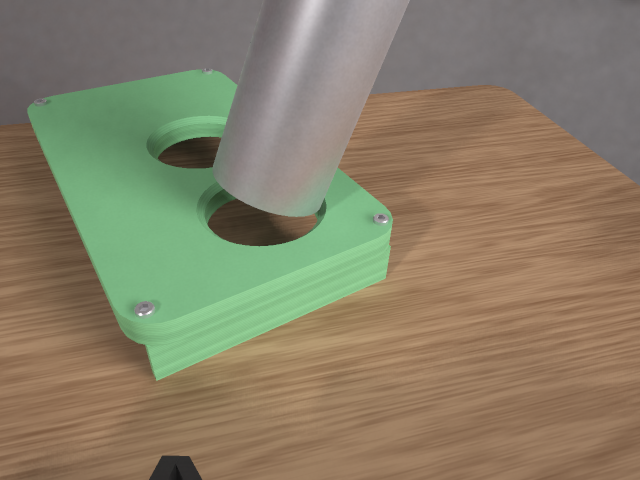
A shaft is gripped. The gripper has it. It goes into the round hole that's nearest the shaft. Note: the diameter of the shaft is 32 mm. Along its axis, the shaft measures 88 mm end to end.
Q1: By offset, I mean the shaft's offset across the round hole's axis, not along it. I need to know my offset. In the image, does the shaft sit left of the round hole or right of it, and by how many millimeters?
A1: Right of it, 1.9 mm

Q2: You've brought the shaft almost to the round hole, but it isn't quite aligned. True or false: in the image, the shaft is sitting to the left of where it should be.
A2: False

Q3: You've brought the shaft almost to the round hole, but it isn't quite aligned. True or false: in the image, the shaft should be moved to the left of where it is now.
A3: True

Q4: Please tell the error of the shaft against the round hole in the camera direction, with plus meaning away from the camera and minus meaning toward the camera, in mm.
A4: +1.1 mm

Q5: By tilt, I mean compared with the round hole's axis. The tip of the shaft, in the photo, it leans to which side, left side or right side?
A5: left

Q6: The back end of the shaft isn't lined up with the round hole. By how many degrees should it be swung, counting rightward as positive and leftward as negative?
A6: -20°

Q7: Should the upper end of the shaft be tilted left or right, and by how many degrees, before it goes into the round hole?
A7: Left, 20 degrees

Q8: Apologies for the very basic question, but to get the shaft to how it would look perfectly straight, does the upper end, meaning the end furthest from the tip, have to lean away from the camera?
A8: No
